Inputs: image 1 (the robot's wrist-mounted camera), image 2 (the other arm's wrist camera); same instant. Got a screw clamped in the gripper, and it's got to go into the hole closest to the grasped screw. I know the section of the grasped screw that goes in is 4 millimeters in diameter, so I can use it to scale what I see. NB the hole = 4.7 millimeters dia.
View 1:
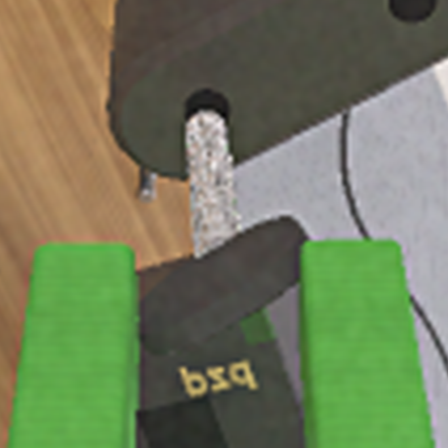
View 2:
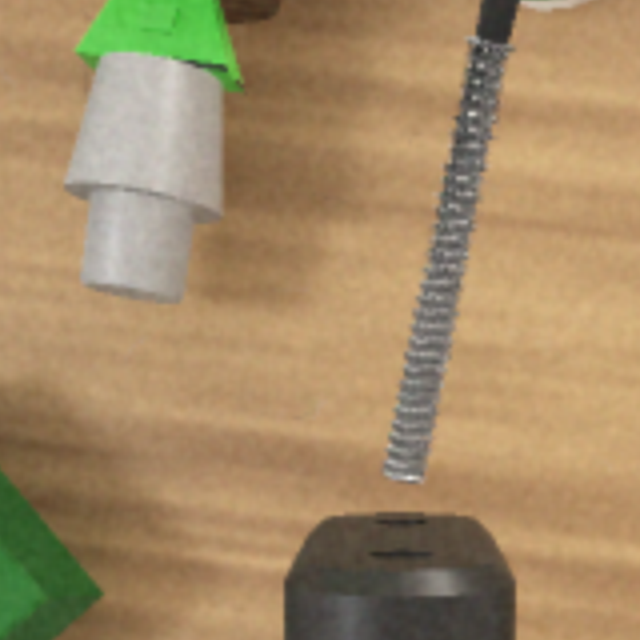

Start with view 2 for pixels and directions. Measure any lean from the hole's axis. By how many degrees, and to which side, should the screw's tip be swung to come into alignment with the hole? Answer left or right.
11 degrees, right
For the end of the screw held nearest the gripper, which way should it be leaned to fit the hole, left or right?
left
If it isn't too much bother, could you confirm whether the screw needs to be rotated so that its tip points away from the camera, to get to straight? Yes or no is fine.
No
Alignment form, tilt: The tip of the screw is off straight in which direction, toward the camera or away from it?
The tip is off straight by 9° away from the camera.
